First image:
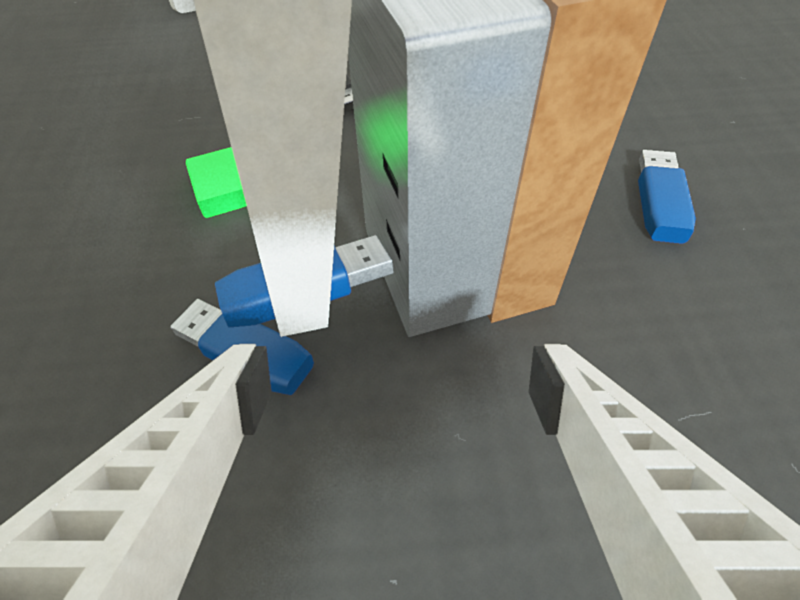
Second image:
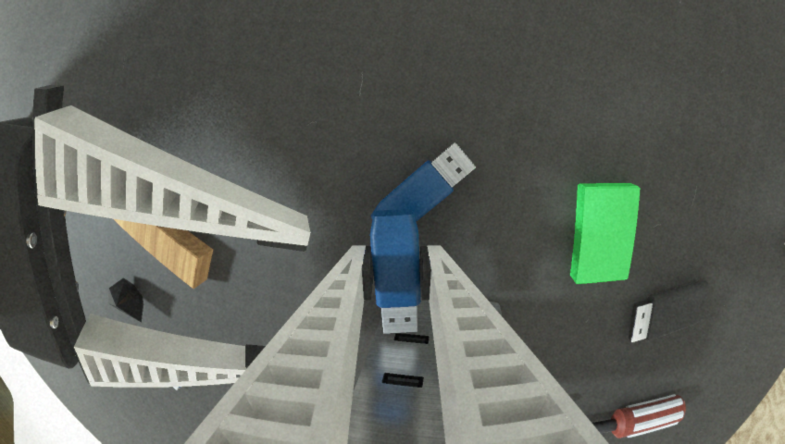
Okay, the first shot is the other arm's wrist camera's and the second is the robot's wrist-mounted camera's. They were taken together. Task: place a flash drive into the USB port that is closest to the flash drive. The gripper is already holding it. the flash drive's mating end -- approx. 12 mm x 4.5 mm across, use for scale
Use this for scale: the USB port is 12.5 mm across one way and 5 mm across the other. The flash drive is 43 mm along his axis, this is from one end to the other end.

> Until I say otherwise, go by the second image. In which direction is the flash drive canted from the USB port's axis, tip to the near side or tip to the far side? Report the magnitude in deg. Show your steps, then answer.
Tip at (400, 329)
30 mm back along its center line: (395, 252)
If it were straight, that would be at (402, 252)
The difference has a component of 0.2 px to the far side
At about 1.22 px/mm, that's 0.2 / 1.22 = 0.2 mm
Its rear end leans asin(0.2 / 30) = 0° that way
=> 0°
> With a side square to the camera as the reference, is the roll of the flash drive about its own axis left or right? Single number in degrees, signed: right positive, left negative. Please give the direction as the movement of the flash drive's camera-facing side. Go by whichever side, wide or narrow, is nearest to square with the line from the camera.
-1
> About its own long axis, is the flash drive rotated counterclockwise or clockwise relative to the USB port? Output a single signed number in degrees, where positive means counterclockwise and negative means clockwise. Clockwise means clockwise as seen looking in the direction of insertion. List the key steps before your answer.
Across its tip, its midline runs from (383, 330) to (417, 328)
Matched to the USB port, that would run from (384, 328) to (417, 330)
So it's rolled about 9° counterclockwise
=> 9
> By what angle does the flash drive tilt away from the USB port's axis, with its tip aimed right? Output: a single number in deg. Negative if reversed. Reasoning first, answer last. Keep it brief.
Tip at (400, 329)
30 mm back along its center line: (395, 252)
If it were straight, that would be at (402, 252)
The difference has a component of 7.2 px left
At about 3.16 px/mm, that's 7.2 / 3.16 = 2.3 mm
Its rear end leans asin(2.3 / 30) = 4° that way, so its tip points right
=> 4
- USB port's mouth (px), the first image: (393, 240)
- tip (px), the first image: (384, 253)
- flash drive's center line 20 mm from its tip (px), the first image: (311, 276)
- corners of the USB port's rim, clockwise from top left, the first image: (386, 218), (400, 249), (400, 262), (386, 230)
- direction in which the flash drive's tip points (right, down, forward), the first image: [0.93, -0.31, 0.22]
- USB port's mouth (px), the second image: (411, 338)
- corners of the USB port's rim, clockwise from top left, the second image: (395, 332), (429, 335), (428, 344), (393, 340)
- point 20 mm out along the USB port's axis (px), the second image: (414, 290)
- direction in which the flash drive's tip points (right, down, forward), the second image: [0.06, 0.96, 0.28]
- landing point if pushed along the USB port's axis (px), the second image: (400, 337)
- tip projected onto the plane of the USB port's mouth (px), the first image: (397, 250)
